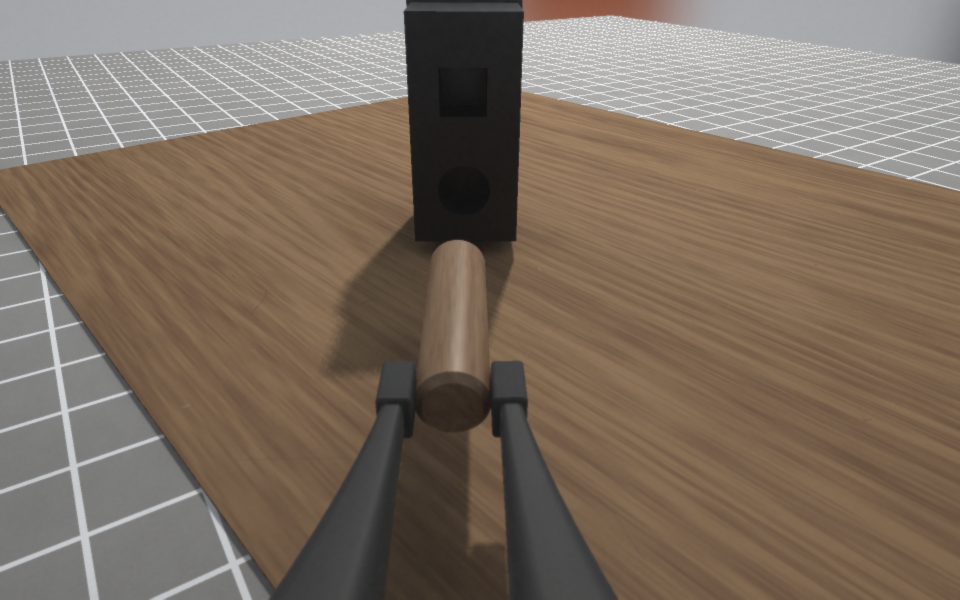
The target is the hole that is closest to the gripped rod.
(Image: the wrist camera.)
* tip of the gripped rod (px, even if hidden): (457, 262)
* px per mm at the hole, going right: 2.3
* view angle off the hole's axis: 20 degrees
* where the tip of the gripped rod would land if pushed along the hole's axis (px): (460, 191)

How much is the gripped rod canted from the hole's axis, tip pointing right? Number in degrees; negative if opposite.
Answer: 0
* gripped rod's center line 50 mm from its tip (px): (454, 342)
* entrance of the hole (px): (463, 190)

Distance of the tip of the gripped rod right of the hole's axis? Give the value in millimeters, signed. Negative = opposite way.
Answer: -1.7

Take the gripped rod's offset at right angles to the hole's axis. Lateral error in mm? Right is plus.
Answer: -1.7 mm
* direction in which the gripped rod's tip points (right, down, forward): [-0.02, -0.49, 0.87]
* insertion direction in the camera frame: [-0.02, -0.49, 0.87]
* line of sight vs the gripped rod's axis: 26 degrees
